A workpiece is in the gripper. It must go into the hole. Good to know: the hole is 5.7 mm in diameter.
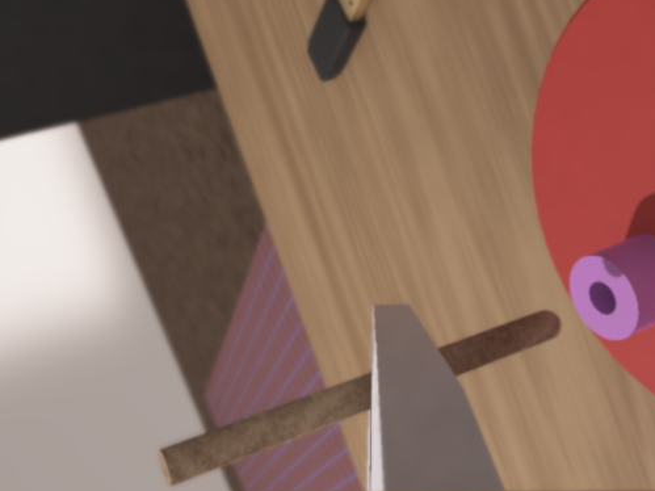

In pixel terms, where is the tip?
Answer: [556, 321]
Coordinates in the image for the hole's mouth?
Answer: [602, 298]
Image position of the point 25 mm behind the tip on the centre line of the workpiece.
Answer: [427, 369]
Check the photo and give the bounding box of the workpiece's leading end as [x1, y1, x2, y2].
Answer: [551, 314, 561, 327]
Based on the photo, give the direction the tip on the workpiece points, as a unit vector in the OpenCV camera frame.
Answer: [0.88, -0.26, 0.41]
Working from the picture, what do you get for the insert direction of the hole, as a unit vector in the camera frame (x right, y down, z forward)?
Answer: [0.88, -0.31, 0.36]
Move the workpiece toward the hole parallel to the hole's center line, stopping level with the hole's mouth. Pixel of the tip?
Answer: [600, 301]
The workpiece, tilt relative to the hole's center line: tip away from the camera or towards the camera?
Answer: Away
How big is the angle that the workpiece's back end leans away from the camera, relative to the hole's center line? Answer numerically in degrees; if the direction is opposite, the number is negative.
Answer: -3
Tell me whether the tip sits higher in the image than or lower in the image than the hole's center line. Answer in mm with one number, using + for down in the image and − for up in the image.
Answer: +0.4
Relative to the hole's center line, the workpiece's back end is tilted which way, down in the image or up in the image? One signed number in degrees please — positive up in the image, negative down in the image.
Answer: +3
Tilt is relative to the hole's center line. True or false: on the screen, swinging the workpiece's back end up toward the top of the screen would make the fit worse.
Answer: True
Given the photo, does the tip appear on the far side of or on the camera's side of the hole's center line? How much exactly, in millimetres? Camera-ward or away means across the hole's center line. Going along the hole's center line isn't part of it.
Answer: 0.8 mm to the far side
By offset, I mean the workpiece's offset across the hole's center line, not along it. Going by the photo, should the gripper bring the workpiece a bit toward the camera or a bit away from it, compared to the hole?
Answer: A bit toward the camera, 0.8 mm.
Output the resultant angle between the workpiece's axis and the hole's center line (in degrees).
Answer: 4
